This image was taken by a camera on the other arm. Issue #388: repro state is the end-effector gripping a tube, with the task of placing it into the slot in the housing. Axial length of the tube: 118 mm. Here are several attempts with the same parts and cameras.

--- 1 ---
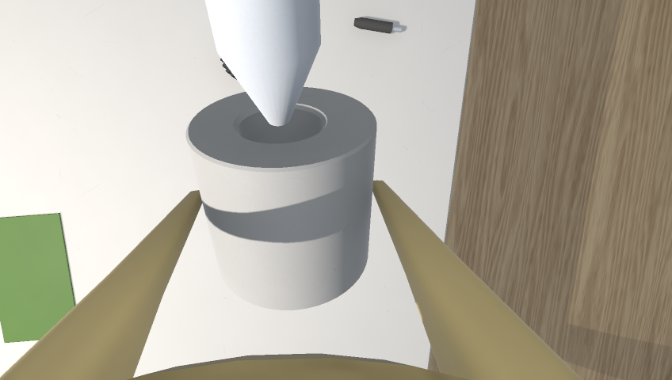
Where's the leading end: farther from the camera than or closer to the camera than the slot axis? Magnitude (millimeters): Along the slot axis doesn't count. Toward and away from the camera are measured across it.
8.3 mm closer
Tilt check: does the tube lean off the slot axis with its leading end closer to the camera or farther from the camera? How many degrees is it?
11 degrees farther

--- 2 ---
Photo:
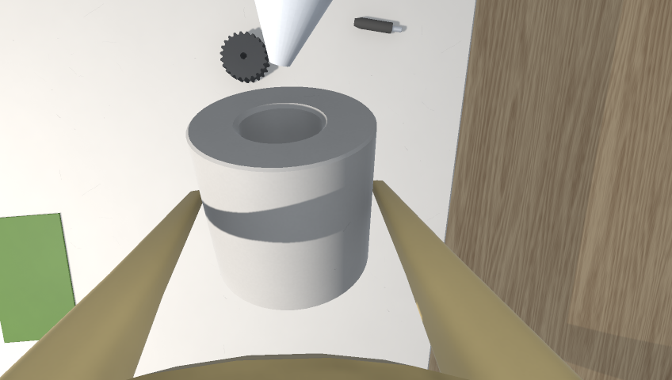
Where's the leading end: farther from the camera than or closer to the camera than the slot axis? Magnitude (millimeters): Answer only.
6.2 mm farther
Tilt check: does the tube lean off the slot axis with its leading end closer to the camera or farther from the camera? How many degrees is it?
6 degrees closer

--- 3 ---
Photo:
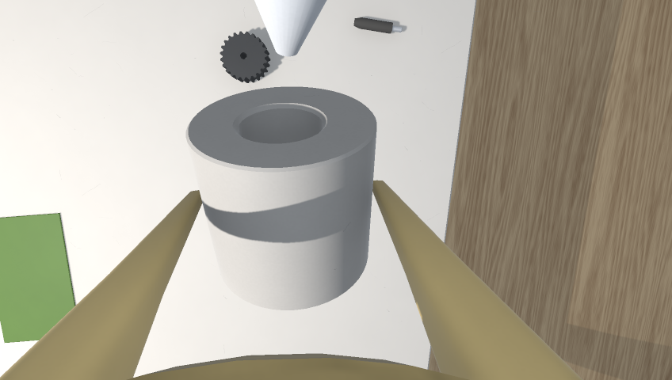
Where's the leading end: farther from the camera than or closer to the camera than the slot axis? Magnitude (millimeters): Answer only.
1.2 mm farther
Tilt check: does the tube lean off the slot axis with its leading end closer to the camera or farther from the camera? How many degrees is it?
12 degrees farther

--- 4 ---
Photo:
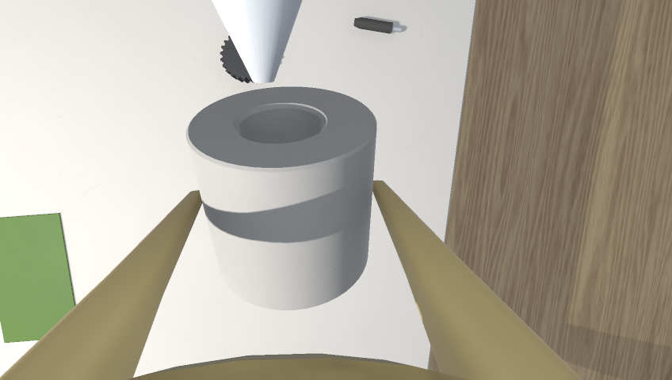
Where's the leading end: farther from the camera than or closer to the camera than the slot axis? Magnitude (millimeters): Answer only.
3.7 mm farther
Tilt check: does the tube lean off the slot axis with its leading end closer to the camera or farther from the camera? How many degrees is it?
10 degrees closer

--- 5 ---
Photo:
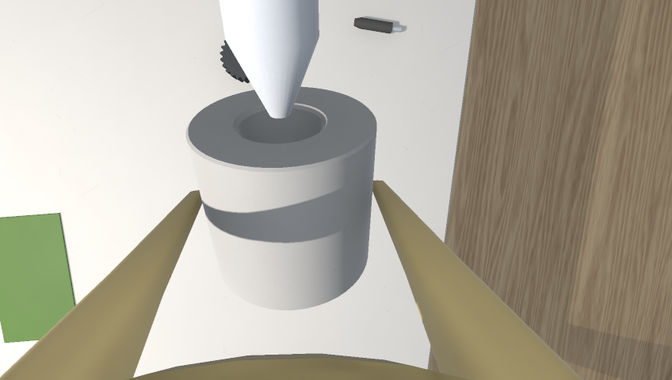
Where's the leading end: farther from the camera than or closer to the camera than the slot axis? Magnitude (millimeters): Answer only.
0.0 mm
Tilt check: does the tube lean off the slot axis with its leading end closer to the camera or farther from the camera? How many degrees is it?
0 degrees

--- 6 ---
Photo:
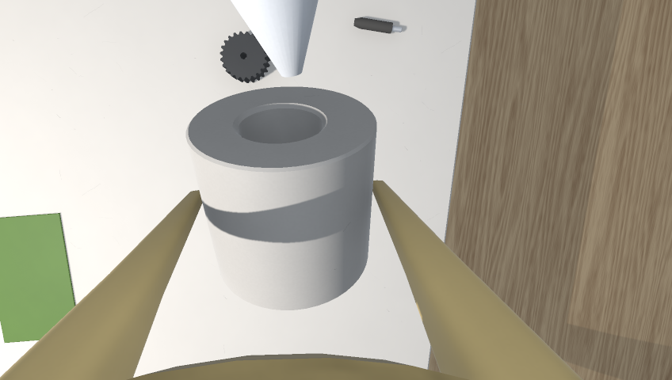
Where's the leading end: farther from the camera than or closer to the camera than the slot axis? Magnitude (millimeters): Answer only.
4.0 mm farther
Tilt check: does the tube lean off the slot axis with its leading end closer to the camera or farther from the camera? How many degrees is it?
3 degrees closer

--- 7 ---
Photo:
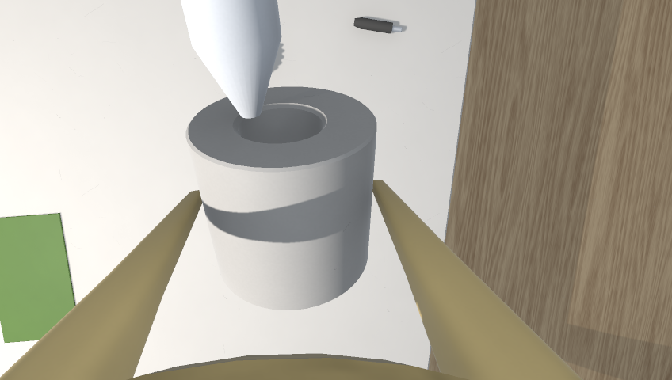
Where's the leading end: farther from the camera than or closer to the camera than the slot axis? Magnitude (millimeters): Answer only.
6.4 mm farther
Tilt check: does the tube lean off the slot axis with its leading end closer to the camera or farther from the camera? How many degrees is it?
2 degrees closer

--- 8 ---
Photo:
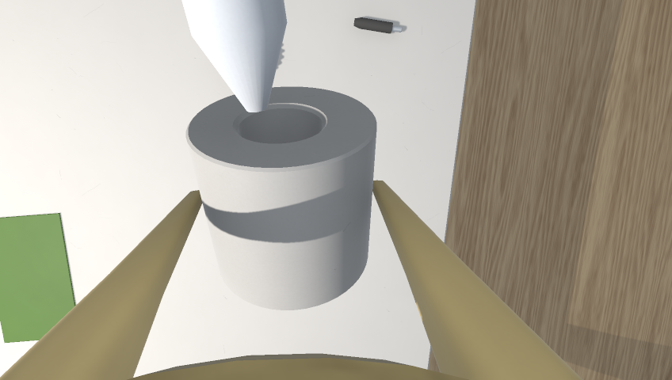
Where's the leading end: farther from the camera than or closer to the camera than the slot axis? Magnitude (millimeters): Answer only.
0.6 mm closer
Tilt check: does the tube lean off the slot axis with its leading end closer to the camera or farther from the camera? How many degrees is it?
3 degrees closer
